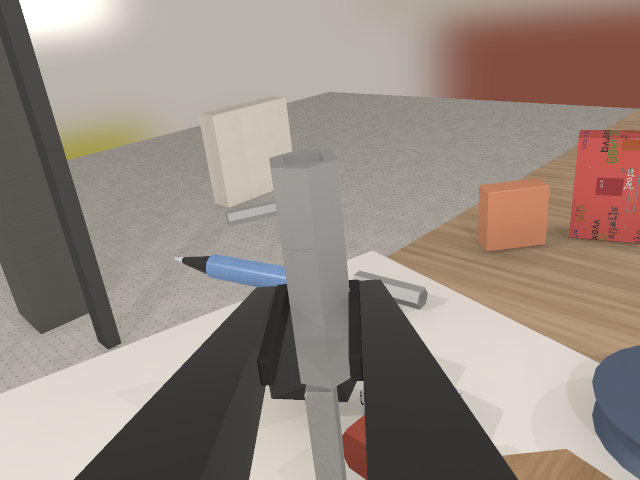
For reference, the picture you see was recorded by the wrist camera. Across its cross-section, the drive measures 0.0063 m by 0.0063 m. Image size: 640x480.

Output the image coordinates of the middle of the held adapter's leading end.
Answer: (326, 370)
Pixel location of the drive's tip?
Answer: (320, 384)
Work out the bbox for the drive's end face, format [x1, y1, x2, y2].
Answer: [306, 376, 333, 392]
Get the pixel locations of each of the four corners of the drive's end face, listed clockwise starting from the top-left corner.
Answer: (309, 376), (333, 376), (331, 392), (306, 392)
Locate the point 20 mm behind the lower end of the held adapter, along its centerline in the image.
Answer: (317, 286)
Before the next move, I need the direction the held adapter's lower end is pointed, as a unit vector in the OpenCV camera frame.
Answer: [0.10, 0.91, 0.41]
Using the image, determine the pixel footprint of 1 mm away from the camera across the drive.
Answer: 3.0
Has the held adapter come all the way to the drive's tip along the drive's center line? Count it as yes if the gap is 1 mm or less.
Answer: no
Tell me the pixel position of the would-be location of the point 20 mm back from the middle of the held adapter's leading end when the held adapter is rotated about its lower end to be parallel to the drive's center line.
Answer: (317, 286)
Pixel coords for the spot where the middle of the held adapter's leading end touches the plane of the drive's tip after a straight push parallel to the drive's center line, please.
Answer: (329, 389)
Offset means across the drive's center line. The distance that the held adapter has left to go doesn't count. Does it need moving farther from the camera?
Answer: Yes.
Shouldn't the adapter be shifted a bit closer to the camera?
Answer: No
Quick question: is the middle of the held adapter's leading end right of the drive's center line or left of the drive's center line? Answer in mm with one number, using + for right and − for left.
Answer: +2
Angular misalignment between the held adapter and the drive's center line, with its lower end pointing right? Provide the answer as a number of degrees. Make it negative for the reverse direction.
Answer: 0
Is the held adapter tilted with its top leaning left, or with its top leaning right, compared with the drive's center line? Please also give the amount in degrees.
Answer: 0 degrees
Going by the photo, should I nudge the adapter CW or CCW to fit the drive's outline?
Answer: Nudge it 14° CW.
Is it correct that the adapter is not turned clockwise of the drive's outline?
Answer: Yes
